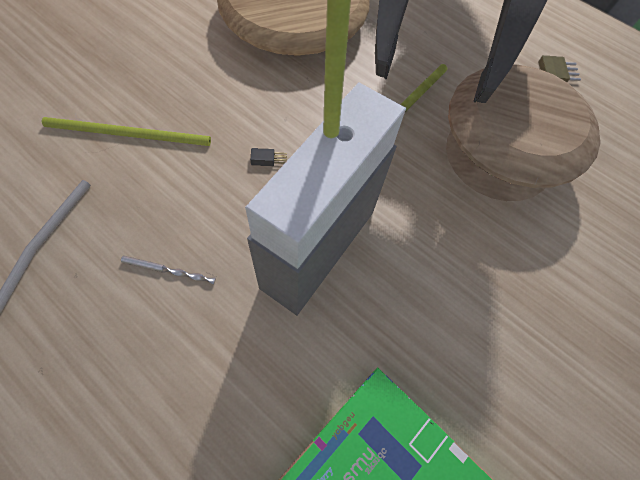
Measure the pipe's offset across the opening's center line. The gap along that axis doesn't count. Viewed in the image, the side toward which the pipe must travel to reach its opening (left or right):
Right
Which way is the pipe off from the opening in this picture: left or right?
left
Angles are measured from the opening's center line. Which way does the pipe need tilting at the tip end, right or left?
Left
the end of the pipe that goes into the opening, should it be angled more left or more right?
left
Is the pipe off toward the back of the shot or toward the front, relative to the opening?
Toward the front
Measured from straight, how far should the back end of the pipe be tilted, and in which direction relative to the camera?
2°, away from the camera
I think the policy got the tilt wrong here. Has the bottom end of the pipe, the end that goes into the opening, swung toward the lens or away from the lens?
away
